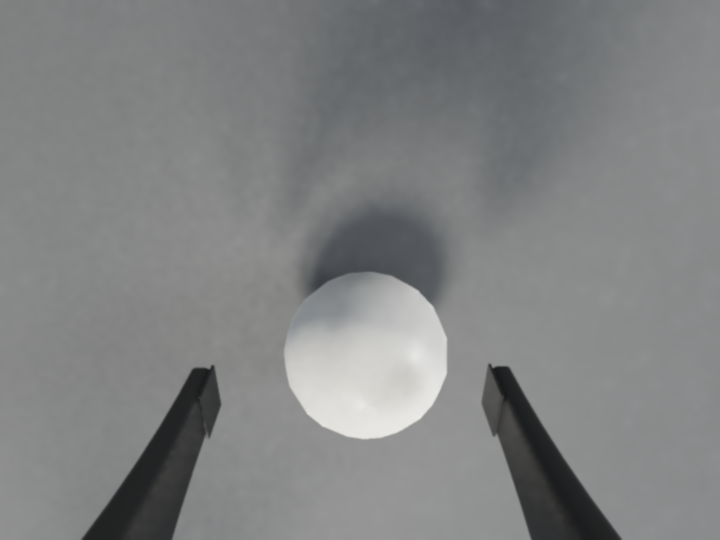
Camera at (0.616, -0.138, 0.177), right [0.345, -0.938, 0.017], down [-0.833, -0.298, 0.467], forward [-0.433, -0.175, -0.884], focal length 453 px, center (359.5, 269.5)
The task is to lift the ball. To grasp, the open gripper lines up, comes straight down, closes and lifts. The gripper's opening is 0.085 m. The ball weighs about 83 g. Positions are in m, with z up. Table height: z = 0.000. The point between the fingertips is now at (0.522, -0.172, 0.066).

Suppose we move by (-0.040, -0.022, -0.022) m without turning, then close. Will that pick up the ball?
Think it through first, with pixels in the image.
Open fingertips: (264, 432) and (472, 430)
Their height above the table: 0.044 m
Way in: clear.
The fingers overlap it by 0.010 m from their tips.
They meet a corner or a slope.
That's too steep for friction to hold.
Answer: No

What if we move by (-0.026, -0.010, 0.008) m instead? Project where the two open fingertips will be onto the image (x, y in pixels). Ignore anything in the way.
(224, 467) and (480, 464)

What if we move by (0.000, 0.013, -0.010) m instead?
(187, 353) and (441, 352)
